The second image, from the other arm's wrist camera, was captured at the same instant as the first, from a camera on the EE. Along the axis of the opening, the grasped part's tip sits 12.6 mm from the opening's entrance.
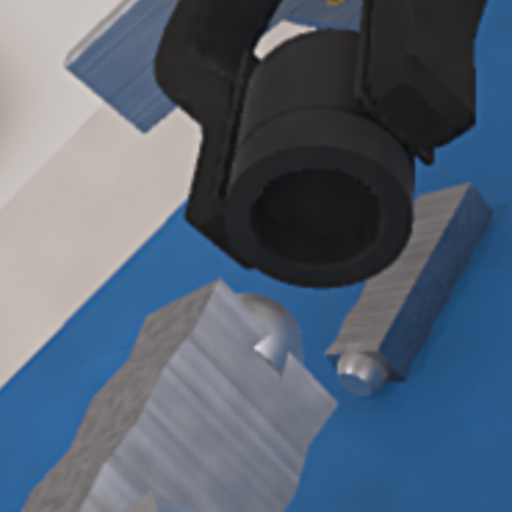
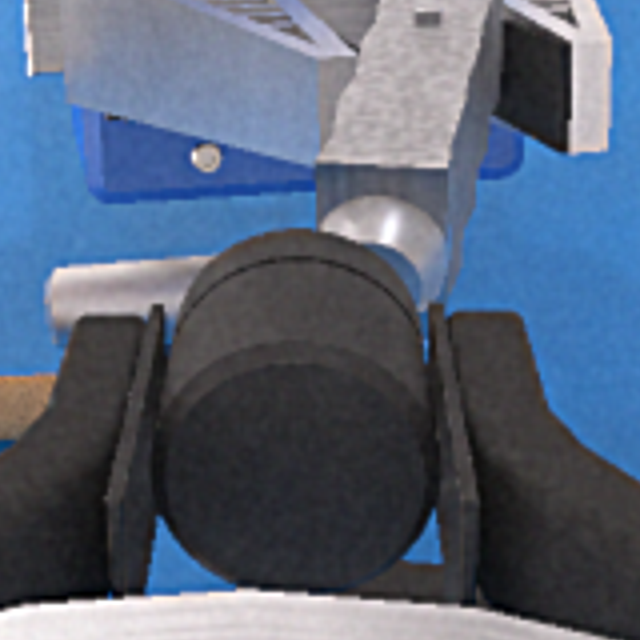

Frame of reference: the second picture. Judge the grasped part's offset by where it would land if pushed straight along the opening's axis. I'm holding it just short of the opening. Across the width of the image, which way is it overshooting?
To the right.

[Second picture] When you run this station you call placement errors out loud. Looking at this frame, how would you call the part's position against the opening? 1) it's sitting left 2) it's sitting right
2

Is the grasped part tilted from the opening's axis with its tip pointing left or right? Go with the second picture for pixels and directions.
Left

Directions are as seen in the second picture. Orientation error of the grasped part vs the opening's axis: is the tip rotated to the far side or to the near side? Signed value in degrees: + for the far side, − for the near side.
11
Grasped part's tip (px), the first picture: [260, 325]
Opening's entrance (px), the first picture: [316, 221]
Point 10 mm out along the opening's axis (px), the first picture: [309, 282]
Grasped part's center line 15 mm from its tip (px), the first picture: [204, 423]
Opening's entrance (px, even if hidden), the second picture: [297, 345]
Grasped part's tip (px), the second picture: [371, 285]
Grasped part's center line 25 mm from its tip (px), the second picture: [411, 153]
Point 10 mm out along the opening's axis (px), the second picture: [298, 300]
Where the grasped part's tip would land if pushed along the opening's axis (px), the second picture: [376, 341]
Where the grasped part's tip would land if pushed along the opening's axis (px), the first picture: [271, 247]

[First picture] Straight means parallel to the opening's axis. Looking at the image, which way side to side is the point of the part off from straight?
Right
